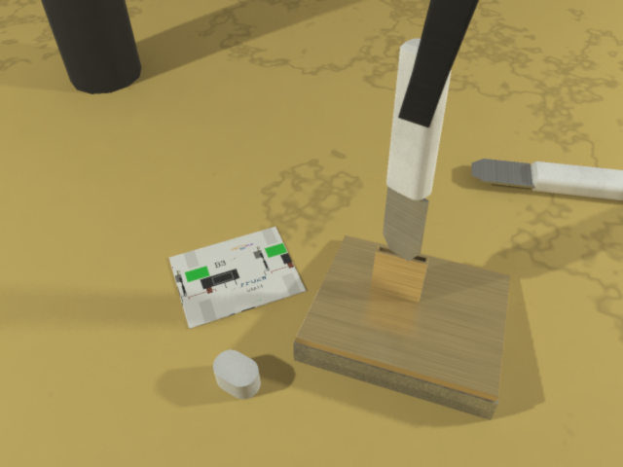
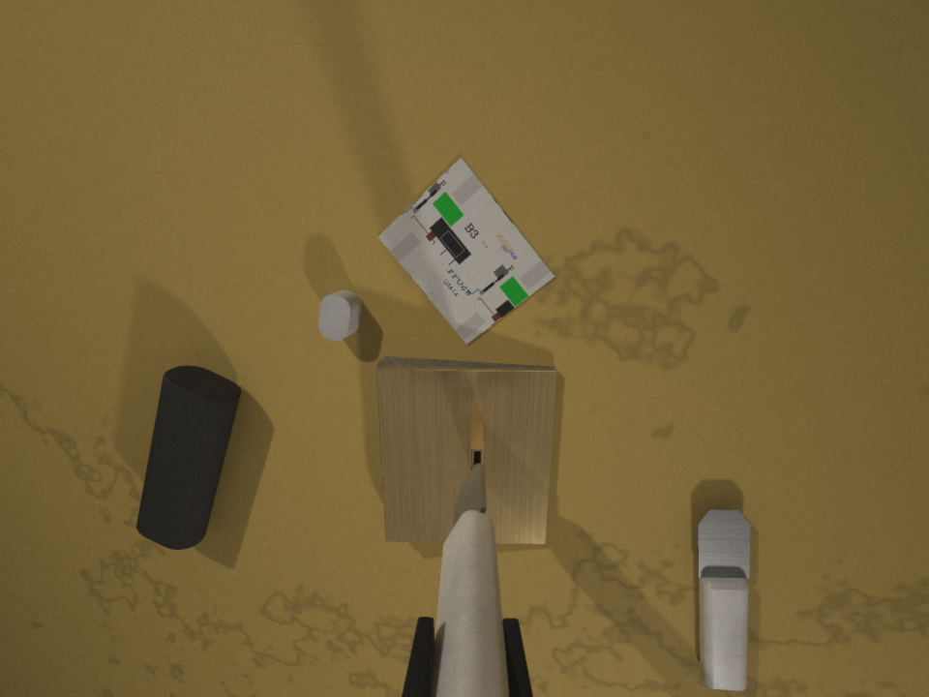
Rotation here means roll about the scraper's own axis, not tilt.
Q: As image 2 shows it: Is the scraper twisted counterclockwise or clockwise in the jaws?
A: Clockwise
